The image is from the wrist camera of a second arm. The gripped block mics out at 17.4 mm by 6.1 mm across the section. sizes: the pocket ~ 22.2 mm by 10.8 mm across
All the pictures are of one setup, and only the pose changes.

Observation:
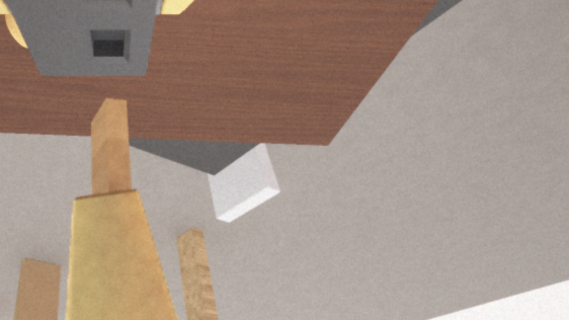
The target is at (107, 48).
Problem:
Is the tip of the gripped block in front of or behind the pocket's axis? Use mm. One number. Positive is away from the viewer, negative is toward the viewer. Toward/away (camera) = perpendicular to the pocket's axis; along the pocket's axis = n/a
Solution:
-4.9

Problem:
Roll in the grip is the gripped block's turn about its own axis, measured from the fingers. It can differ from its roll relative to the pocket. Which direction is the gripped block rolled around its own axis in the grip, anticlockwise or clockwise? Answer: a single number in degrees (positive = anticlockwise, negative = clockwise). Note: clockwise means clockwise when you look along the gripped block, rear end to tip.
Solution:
-18

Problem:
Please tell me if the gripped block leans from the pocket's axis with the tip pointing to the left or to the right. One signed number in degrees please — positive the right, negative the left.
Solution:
-2

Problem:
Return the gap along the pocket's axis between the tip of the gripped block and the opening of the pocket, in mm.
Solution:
23.3

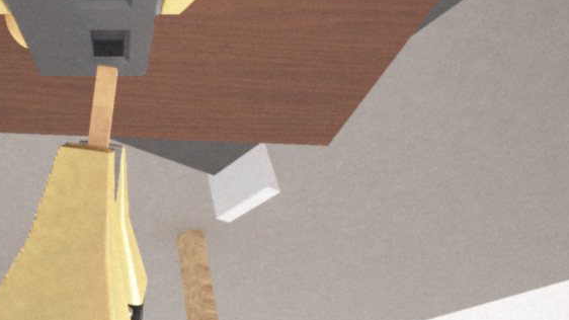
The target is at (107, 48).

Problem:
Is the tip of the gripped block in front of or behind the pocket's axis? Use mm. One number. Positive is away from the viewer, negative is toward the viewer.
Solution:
2.0

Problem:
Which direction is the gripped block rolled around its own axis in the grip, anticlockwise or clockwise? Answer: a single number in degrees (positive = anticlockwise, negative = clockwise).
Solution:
-8

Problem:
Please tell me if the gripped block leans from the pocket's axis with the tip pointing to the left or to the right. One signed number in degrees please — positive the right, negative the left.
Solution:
7

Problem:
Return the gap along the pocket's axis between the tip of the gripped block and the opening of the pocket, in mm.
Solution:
6.6

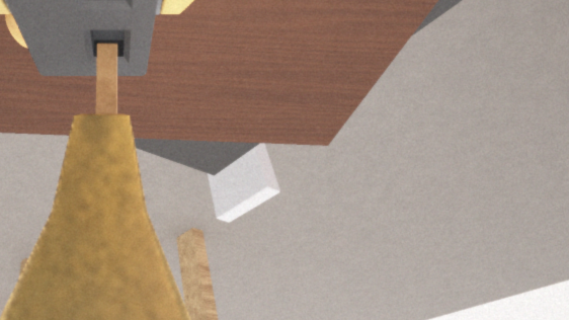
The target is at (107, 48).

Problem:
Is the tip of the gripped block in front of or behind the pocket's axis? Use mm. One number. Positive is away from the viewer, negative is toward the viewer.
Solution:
0.0

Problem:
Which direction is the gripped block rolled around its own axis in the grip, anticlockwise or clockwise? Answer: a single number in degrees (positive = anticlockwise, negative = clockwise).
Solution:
0

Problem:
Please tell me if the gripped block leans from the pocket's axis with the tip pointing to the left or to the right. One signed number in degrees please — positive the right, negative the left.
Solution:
0

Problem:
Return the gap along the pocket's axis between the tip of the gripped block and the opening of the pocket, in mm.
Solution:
2.3

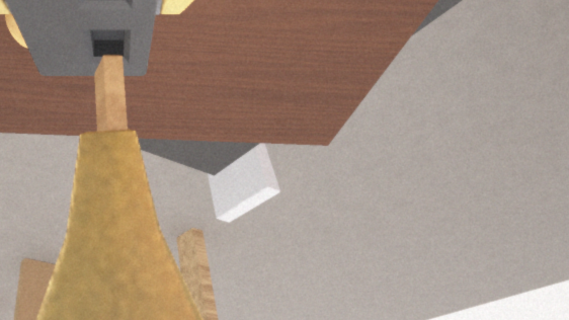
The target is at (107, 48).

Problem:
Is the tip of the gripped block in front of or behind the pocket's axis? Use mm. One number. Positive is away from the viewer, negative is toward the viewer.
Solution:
0.6

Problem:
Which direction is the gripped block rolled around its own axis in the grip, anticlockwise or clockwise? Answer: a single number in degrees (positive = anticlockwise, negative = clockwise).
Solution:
-12

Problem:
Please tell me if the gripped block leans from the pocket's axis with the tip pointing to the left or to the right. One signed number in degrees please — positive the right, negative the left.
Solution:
-4

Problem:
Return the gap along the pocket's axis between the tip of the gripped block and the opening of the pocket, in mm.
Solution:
5.6

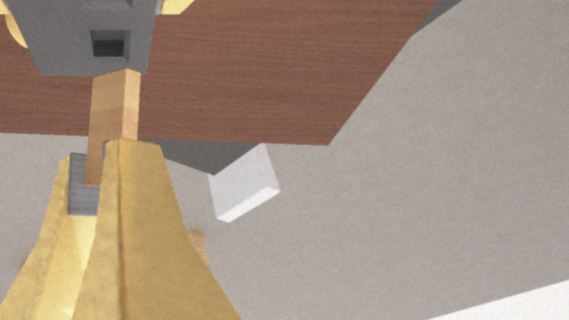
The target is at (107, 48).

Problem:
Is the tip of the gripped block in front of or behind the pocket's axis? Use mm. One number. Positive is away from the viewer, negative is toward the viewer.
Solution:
2.8

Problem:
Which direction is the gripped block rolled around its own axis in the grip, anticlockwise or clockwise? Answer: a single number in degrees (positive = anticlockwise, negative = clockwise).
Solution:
-6

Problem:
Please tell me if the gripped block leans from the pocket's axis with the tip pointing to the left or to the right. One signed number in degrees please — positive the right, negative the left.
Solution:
4

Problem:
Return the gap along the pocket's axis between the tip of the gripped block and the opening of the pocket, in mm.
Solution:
8.1

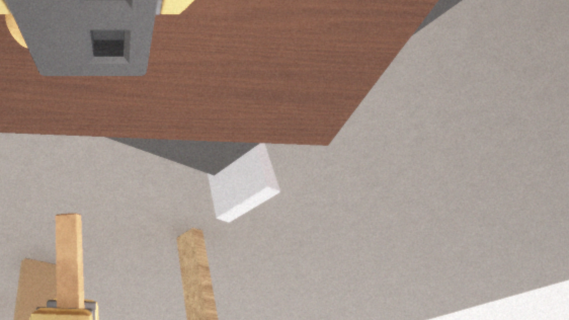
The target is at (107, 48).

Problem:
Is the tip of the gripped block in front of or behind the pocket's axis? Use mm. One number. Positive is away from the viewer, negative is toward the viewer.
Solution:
11.8

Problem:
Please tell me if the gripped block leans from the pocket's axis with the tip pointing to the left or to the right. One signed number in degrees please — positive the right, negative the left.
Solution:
-4

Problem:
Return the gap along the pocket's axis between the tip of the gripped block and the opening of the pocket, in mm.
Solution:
52.1

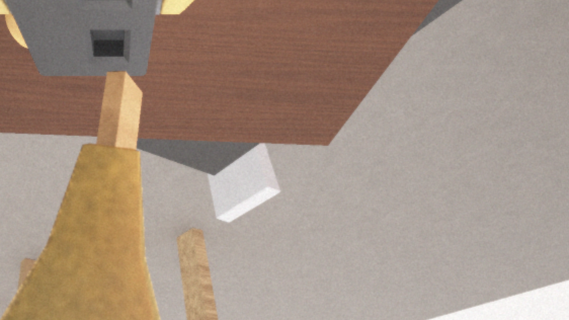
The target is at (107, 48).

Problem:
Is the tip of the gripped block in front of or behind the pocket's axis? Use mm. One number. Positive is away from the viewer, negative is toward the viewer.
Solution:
-0.3

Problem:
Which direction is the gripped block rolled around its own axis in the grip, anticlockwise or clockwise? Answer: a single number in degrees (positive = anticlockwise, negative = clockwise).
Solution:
20

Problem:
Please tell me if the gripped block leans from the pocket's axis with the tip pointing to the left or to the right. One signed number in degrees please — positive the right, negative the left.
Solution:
7

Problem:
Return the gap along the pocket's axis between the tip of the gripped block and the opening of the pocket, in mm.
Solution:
12.0
